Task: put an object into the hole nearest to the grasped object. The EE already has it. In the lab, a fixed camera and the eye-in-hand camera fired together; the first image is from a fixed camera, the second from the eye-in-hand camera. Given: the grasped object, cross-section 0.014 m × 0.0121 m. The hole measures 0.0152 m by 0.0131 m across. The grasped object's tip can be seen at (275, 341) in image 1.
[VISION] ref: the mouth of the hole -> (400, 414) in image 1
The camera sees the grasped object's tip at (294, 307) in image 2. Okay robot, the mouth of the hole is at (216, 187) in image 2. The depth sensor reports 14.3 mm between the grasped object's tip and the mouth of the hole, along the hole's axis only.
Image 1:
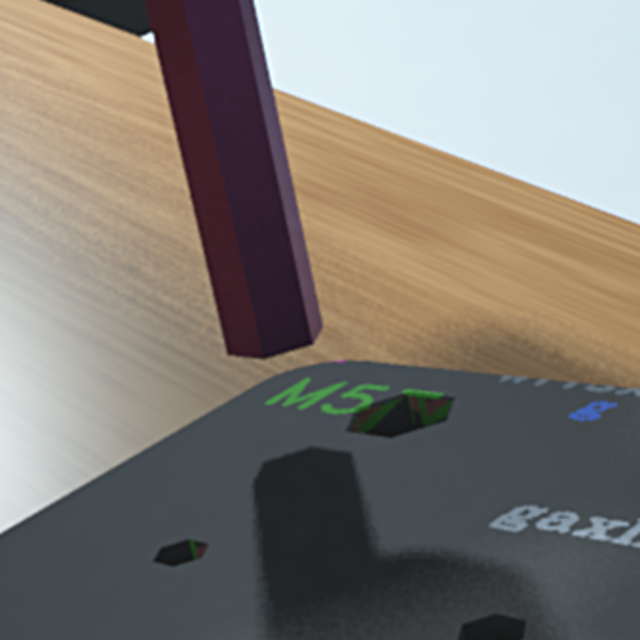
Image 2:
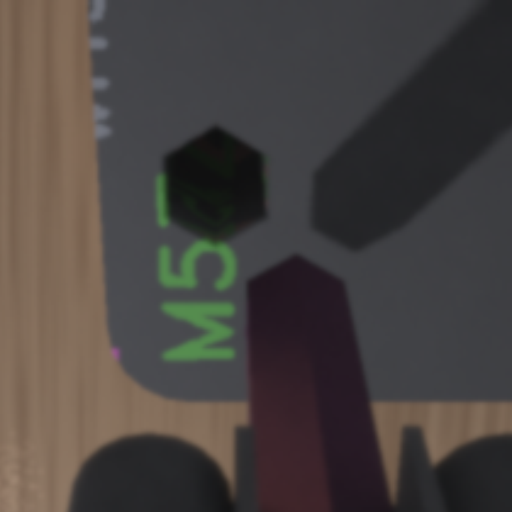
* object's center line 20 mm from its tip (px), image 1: (244, 204)
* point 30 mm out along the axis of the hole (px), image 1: (357, 210)
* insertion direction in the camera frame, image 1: [0.28, 0.91, 0.31]
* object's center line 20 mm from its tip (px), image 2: (302, 376)
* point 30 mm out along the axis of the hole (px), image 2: (216, 271)
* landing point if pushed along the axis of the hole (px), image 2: (289, 266)
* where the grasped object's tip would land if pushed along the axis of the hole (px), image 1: (297, 434)

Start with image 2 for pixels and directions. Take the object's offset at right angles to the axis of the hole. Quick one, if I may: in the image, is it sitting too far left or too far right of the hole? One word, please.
right

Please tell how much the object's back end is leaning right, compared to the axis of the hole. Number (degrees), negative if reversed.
0

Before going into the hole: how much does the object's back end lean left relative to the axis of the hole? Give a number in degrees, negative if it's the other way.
0

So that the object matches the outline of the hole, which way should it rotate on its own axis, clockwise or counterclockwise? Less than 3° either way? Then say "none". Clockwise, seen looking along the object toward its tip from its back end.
none

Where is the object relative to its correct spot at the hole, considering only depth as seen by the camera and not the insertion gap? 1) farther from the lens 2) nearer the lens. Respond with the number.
1

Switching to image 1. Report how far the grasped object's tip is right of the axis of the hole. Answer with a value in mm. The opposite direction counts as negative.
-14.4

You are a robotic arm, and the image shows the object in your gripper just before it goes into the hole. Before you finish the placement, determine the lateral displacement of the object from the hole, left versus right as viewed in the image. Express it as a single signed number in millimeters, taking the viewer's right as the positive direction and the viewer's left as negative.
-14.4 mm

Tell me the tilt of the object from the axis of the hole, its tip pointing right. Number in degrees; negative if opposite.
0
